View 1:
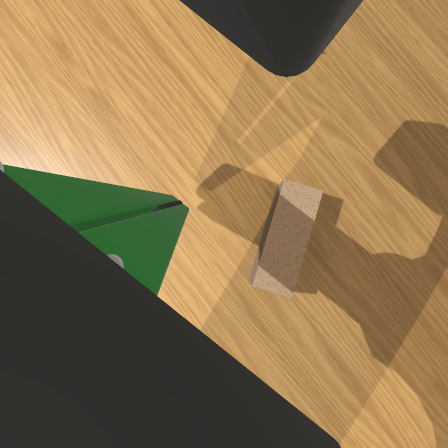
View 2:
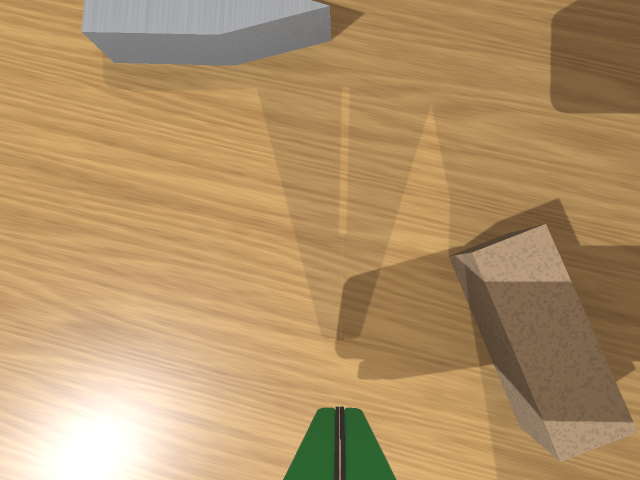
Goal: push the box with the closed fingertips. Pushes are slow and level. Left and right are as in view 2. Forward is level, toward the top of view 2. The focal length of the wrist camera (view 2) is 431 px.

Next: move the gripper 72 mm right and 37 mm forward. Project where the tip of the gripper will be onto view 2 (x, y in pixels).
[587, 287]

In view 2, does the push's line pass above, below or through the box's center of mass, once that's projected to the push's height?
Above it

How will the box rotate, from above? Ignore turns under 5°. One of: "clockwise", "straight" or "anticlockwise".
clockwise

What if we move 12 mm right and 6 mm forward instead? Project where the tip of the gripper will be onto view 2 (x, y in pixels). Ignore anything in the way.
[380, 393]

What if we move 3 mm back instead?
[339, 425]

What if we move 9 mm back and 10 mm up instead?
[339, 460]

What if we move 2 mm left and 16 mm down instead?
[334, 399]
